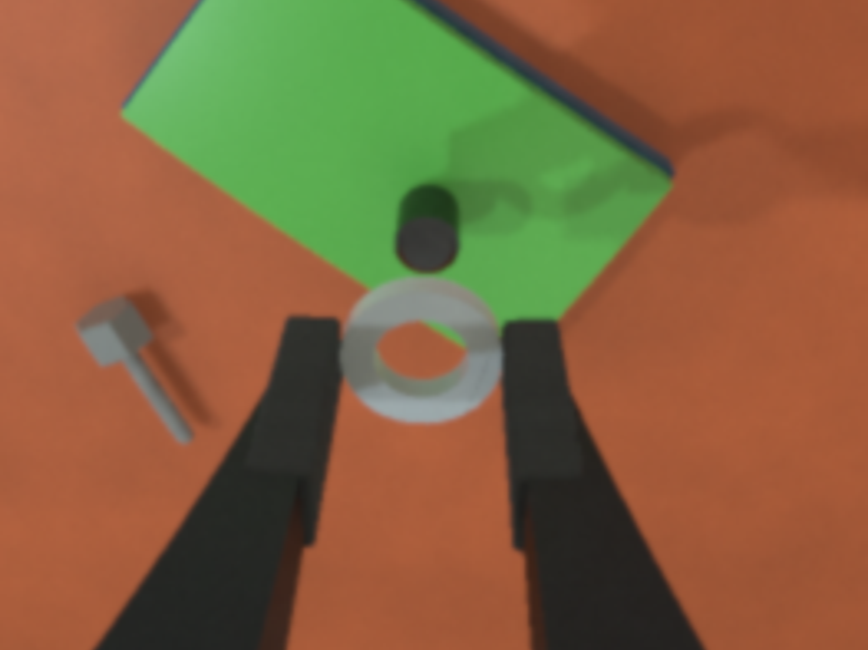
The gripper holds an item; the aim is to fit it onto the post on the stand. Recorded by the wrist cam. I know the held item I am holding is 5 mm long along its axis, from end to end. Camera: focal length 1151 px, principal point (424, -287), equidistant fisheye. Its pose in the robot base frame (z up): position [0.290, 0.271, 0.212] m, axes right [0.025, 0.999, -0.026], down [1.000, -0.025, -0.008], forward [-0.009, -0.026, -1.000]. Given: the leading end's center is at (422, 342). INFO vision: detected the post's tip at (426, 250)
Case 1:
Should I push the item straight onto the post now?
Yes. It's lined up and straight, so guide it straight on.

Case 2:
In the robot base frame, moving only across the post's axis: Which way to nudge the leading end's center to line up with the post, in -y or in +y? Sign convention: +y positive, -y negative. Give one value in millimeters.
-0.1

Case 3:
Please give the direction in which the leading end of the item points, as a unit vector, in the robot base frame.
[0.00, 0.00, -1.00]

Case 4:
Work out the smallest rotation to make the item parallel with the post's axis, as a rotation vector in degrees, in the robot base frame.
[0, 0, 0]

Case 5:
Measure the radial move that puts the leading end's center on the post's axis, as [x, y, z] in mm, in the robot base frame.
[0.3, -0.1, 0.0]

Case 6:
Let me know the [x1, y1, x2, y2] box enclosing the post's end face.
[403, 229, 449, 270]

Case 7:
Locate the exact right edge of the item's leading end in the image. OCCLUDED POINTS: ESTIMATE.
(500, 345)

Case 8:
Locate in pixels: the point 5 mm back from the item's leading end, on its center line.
(421, 359)

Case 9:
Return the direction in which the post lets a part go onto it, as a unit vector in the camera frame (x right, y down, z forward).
[0.03, 0.01, 1.00]

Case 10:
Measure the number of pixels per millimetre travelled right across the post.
5.9

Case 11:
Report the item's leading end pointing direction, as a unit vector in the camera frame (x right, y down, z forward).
[0.02, 0.01, 1.00]

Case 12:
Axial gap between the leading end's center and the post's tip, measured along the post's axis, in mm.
32.0 mm

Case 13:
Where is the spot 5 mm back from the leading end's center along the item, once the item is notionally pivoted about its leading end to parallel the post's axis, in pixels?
(421, 359)

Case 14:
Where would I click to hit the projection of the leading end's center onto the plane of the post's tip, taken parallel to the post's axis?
(427, 248)

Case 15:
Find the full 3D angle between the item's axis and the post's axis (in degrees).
0.2°
